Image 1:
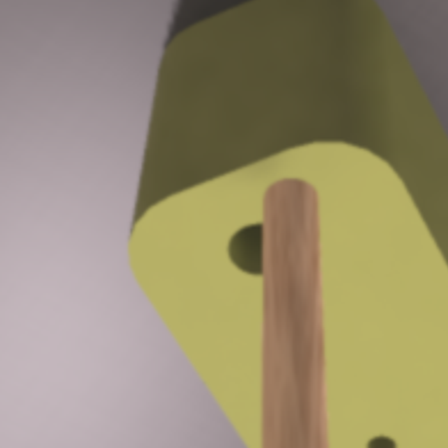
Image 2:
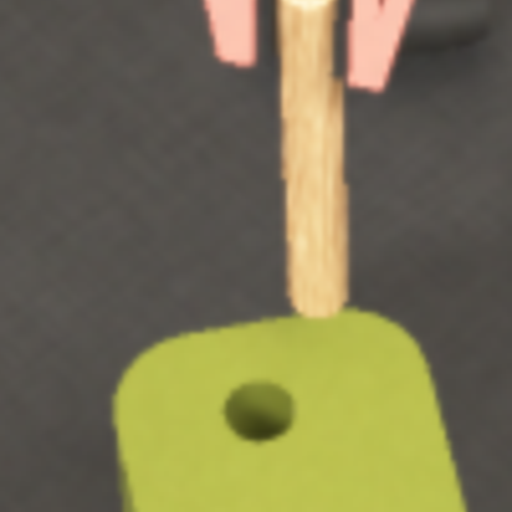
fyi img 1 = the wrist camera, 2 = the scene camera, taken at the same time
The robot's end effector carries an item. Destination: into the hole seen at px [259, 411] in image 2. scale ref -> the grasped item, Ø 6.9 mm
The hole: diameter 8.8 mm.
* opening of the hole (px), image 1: [260, 249]
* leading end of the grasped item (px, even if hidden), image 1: [291, 196]
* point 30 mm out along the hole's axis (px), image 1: [254, 419]
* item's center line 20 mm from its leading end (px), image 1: [292, 318]
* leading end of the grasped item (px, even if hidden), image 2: [318, 295]
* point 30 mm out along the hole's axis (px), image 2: [255, 273]
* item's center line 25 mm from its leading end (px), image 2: [315, 194]
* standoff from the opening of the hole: 7 mm
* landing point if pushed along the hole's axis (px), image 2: [318, 326]
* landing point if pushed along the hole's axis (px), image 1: [291, 164]
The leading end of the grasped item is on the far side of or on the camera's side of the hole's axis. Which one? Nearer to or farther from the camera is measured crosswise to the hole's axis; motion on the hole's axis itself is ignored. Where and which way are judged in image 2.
far side
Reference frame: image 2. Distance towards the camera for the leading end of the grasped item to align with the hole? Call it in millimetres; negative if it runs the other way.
12
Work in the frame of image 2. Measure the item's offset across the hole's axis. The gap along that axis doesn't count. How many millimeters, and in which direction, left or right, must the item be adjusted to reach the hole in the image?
8 mm, left
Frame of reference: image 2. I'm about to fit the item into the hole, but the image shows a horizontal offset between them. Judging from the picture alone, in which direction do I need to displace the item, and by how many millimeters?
Left, 8 mm.
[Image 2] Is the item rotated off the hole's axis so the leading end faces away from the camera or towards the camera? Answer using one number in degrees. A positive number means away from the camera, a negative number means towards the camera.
5
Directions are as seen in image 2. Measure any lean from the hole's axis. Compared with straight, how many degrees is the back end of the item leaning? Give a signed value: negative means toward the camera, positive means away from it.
-5°
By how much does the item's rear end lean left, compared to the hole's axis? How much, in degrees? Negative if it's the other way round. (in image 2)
1
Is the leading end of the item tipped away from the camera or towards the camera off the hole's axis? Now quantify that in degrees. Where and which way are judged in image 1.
5° towards
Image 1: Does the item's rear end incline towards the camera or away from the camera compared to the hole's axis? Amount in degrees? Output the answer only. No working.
5° away
